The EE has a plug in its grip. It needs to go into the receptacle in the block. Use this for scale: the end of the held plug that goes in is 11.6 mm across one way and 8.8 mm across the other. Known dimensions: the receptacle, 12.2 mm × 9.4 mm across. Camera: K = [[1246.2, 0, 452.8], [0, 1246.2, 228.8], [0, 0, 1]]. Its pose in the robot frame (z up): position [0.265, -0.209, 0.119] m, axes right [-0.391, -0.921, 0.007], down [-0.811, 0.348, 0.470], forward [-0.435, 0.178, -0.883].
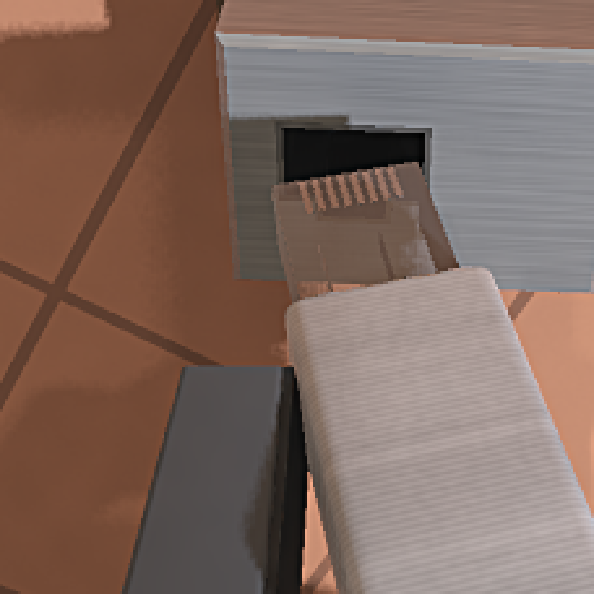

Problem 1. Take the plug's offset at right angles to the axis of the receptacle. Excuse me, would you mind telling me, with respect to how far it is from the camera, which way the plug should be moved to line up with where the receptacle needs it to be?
Farther from the camera

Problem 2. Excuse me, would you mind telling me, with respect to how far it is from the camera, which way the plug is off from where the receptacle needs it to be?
Too near the camera

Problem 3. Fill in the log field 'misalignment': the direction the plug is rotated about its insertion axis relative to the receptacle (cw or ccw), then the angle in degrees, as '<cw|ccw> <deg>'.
ccw 3

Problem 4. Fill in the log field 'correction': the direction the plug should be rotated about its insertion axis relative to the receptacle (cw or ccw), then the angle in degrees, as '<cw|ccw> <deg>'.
cw 3

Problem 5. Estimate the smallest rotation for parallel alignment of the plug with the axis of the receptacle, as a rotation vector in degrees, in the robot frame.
[-12, 11, -3]

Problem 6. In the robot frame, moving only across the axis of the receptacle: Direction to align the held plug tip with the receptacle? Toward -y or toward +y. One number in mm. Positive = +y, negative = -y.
1.3

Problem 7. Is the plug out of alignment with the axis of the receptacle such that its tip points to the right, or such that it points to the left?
left

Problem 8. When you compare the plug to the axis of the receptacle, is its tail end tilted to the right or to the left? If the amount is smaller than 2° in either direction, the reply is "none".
right

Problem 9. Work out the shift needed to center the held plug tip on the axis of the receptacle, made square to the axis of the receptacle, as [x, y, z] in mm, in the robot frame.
[-2.6, 1.3, -0.5]

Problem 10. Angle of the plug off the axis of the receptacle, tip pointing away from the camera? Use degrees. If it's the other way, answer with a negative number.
-3

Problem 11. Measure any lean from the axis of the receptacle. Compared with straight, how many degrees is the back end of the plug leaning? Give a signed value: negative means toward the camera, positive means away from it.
+3°
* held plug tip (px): (346,202)
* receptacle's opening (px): (353,164)
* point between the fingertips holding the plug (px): (453,405)
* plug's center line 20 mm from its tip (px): (406,392)
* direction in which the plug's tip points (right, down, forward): [-0.27, -0.66, 0.70]
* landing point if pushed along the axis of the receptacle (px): (354,136)
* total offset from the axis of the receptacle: 2.9 mm
